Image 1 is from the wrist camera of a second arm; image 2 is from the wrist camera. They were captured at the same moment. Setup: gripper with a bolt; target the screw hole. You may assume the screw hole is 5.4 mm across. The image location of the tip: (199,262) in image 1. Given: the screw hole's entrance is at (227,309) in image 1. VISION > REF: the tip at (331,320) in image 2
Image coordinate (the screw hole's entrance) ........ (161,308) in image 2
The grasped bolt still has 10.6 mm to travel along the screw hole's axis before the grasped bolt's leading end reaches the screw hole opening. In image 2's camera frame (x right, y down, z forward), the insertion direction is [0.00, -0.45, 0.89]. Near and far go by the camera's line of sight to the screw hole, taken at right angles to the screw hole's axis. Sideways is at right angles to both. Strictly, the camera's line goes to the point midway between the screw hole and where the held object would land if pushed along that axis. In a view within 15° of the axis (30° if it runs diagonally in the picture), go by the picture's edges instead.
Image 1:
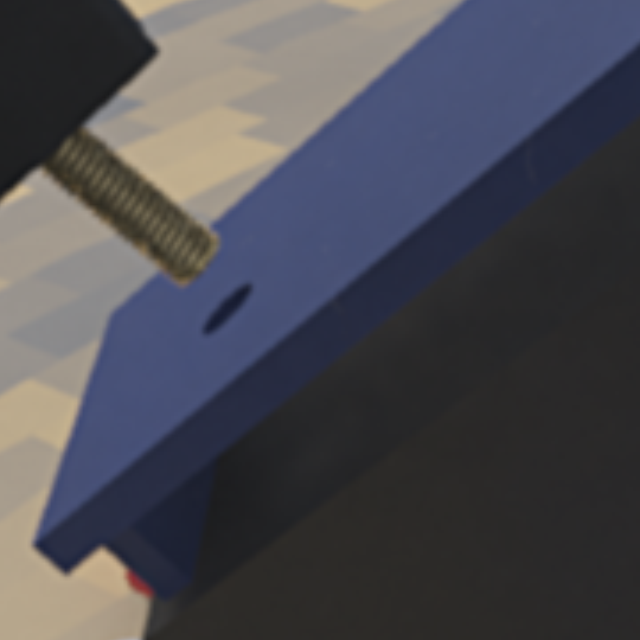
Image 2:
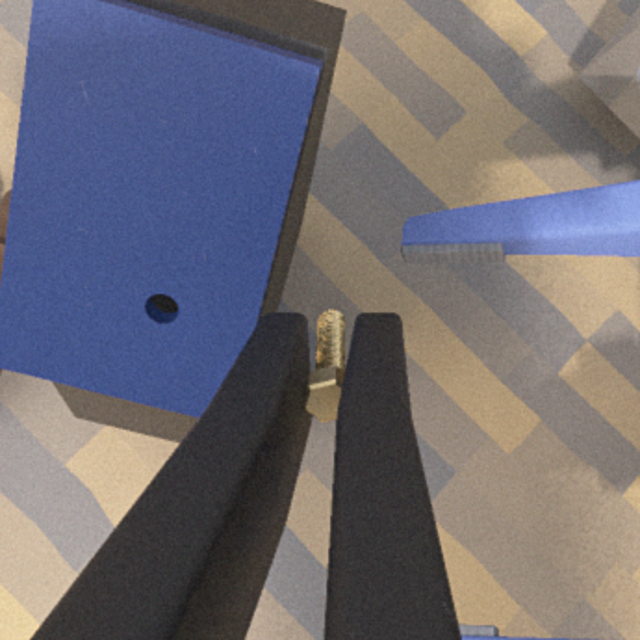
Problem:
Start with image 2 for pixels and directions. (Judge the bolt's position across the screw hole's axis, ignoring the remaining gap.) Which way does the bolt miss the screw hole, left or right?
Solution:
right
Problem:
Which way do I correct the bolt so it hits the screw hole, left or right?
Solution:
left
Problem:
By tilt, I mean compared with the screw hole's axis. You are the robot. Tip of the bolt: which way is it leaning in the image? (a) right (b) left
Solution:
b
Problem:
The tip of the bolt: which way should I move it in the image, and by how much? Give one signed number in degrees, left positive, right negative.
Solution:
-5.9°
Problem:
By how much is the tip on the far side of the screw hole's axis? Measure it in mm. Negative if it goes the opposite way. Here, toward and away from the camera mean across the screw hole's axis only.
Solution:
-14.7
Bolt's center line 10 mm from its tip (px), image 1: (76,160)
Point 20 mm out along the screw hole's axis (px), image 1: (38,127)
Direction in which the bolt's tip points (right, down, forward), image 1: [0.76, 0.56, 0.33]
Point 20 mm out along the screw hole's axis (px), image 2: (124,375)
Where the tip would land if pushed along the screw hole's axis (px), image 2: (338,288)
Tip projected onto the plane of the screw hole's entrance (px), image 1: (318,376)
